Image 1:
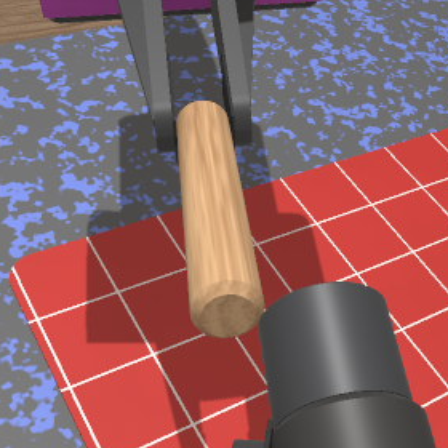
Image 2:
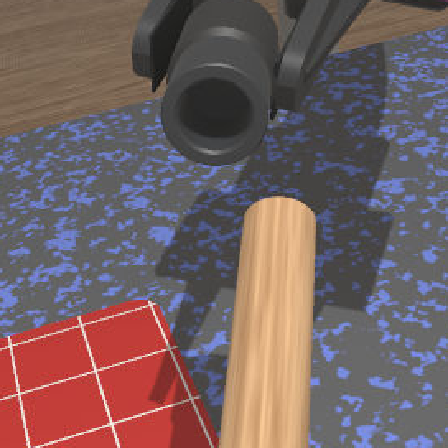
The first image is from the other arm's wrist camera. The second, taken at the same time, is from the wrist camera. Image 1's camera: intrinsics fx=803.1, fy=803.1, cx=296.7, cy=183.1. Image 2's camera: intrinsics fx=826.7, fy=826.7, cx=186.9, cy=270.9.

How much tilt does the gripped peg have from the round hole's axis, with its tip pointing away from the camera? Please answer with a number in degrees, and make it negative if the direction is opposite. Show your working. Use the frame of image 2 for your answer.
Tip at (280, 215)
50 mm back along its center line: (265, 424)
If it were straight, that would be at (275, 362)
The difference has a component of 73.7 px farther from the camera
At about 4.65 px/mm, that's 73.7 / 4.65 = 15.8 mm
Its tail end leans asin(15.8 / 50) = 18° that way, so its tip points closer to the camera
Answer: -18

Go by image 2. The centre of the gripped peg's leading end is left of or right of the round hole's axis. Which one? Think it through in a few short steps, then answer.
Tip at (280, 215), round hole at (214, 117)
Gap along the axis ≈ 12.0 mm
Pushed straight in, it lands at (281, 190)
Its miss has a component of 74.8 px right
Scale that way ≈ 4.58 px/mm
Offset = 74.8 / 4.58 = 16.3 mm
Answer: Right

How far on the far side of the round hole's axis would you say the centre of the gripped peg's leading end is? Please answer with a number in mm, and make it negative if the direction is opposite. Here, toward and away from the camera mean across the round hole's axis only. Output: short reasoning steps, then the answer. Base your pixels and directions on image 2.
Image 2: tip at (280, 215), round hole at (214, 117)
Image 1: tip at (228, 316), round hole at (322, 317)
Let g be the gap along the axis, d the offset away from image 2's camera, and s the offset to the right in image 2
s ≈ 16.3 mm
In image 2 it looks 16.9 mm out along the axis: 0.37 g + 0.92 d - 0.11 s = 16.9
In image 1 it looks 4.0 mm out along the axis: 0.87 g - 0.49 d + 0.07 s = 4.0
Solving: g = 12.0 mm, d = 15.5 mm
Answer: +15.5
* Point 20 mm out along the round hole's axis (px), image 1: (303, 227)
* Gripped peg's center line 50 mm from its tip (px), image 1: (210, 186)
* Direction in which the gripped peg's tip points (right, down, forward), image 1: [0.16, 0.52, -0.84]
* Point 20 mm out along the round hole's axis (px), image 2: (205, 155)
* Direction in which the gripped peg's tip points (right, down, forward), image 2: [0.12, -0.77, 0.63]
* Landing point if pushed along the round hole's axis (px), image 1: (235, 370)

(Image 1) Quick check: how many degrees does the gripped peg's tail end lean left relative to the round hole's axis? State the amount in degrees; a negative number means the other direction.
+1

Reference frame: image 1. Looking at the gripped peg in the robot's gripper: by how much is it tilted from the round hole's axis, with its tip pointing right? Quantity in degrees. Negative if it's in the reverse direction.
+1
